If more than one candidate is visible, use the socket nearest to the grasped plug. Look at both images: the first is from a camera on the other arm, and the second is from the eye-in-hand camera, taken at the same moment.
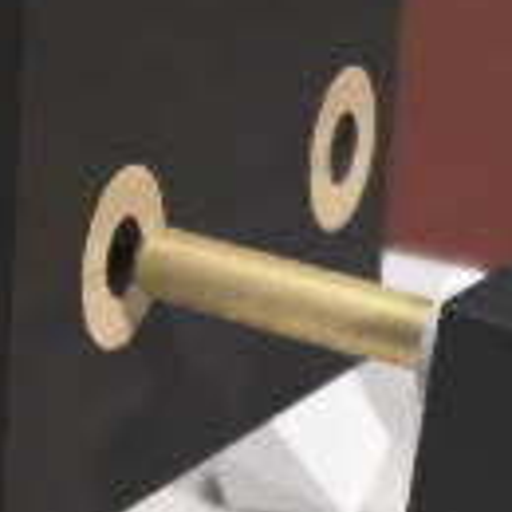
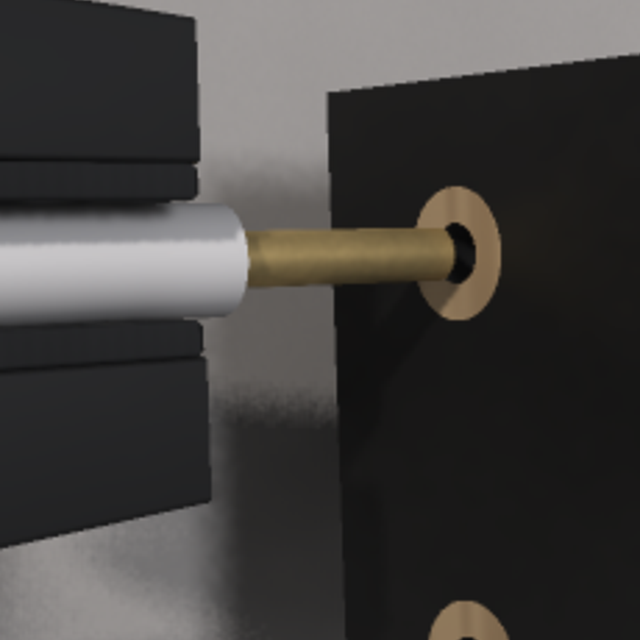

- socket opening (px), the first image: [123, 257]
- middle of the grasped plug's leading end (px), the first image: [142, 257]
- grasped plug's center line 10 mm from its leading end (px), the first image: [308, 303]
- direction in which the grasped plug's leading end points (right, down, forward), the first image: [-0.90, -0.27, 0.33]
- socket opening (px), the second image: [456, 253]
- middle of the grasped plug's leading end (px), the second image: [445, 253]
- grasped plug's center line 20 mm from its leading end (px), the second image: [191, 261]
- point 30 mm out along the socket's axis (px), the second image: [77, 265]
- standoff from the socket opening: 0.1 cm
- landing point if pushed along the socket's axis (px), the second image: [457, 253]
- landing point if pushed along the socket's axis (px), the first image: [123, 254]
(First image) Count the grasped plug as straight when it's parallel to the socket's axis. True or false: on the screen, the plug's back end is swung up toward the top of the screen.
False
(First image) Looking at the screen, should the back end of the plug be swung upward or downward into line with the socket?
upward
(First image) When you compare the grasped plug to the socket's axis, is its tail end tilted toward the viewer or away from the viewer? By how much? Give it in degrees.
1° away
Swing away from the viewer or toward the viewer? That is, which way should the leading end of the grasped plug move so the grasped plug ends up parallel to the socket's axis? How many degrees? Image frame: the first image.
1° away
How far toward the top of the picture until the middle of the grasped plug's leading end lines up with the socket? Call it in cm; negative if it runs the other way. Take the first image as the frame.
0.0
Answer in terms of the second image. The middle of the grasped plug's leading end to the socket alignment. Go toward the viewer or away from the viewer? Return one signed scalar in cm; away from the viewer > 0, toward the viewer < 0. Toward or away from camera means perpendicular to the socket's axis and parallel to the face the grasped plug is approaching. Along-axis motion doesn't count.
0.0
